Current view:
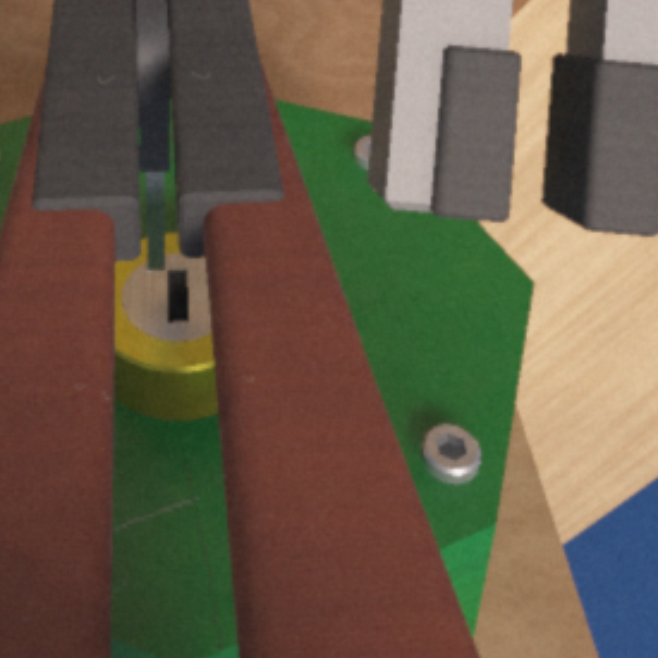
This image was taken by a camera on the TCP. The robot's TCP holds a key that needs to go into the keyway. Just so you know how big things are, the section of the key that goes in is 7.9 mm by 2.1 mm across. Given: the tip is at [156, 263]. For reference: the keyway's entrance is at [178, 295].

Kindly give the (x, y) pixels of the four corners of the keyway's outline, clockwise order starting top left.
[167, 270], [187, 269], [189, 322], [167, 322]
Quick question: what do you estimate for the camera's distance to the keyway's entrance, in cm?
14.3 cm
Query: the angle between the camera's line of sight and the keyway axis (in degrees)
42.9
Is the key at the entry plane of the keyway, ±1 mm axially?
no
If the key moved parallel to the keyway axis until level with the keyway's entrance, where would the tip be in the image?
[157, 290]
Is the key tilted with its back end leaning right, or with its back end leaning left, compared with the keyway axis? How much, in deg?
0.9° right
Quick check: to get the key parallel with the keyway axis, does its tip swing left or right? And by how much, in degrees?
0.9° right
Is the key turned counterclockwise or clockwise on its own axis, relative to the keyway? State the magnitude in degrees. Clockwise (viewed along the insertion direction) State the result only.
1.7° counterclockwise
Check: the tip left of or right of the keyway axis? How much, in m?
0.003 m left
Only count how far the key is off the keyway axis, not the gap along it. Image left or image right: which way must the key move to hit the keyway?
Image right
